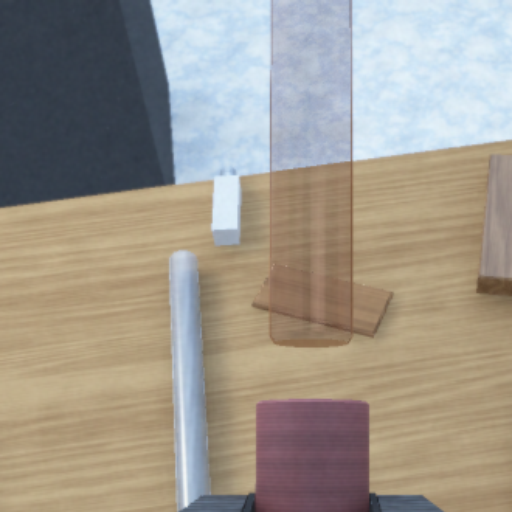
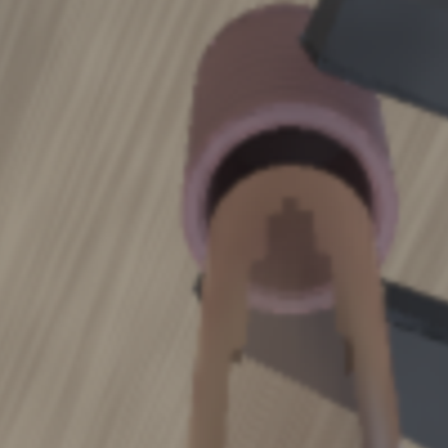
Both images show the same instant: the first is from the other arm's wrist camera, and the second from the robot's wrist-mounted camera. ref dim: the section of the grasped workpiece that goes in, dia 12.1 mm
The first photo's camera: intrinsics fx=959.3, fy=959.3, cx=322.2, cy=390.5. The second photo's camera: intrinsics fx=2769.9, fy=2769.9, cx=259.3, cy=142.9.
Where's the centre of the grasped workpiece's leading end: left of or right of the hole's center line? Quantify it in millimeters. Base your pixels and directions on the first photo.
0 mm
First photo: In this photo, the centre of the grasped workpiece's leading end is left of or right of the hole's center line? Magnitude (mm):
0 mm
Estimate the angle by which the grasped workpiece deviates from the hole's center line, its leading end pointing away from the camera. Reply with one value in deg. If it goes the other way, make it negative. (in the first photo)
0
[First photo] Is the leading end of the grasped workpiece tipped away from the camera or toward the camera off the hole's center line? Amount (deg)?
0 degrees
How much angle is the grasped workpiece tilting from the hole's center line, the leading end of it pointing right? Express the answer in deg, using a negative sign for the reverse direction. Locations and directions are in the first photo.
0
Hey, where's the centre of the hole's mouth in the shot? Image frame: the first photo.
[312, 401]
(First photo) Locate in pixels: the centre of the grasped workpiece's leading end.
[311, 343]
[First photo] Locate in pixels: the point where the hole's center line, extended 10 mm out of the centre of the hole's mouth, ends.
[313, 332]
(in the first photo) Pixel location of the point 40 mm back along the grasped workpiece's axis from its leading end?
[311, 73]
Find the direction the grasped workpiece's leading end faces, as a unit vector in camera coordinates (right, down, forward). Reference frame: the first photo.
[0.00, 1.00, -0.07]
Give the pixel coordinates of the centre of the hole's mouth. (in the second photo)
[289, 210]
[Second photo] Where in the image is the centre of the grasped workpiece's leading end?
[291, 245]
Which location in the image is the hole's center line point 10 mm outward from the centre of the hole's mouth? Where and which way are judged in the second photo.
[291, 246]
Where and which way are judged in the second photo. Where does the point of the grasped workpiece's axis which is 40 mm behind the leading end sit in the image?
[293, 430]
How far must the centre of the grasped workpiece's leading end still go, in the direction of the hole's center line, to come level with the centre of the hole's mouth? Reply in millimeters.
8 mm
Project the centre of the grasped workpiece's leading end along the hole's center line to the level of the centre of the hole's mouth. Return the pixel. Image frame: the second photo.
[290, 214]
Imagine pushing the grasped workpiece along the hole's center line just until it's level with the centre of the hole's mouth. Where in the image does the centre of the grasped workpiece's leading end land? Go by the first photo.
[310, 401]
